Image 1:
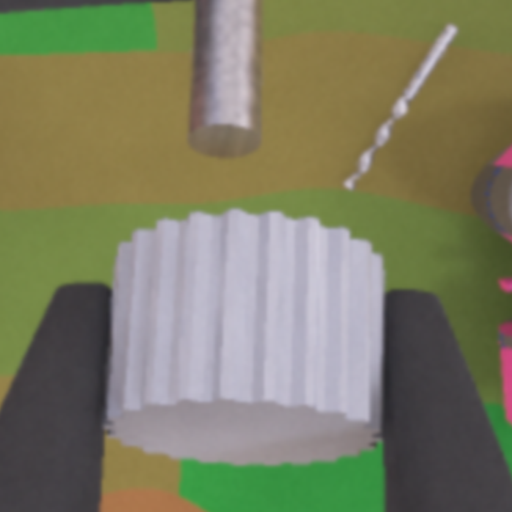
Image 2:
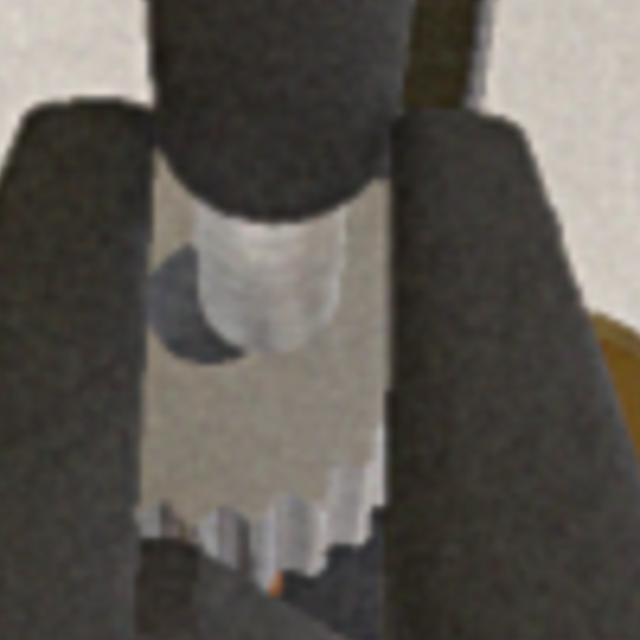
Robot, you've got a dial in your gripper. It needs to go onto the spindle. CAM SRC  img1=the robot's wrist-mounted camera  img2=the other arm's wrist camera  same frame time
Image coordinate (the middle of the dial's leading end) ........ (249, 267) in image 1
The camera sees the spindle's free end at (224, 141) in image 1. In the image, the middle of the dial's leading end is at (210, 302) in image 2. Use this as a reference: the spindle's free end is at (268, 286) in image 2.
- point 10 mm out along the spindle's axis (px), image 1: (221, 221)
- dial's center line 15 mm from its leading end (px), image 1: (244, 396)
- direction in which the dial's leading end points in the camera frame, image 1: [0.04, -0.96, 0.27]
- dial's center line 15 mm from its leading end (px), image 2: (215, 375)
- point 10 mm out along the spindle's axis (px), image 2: (266, 339)
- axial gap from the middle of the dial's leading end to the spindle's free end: 14 mm
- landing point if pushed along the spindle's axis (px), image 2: (208, 227)
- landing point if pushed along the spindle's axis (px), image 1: (251, 158)
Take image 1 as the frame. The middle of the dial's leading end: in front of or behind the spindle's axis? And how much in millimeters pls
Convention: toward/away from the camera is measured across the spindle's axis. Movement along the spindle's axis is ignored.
behind, 4 mm
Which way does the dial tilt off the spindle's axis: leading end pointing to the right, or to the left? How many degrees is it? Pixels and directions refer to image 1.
right, 1 degree
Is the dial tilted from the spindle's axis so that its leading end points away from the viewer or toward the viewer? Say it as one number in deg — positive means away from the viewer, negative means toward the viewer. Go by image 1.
1
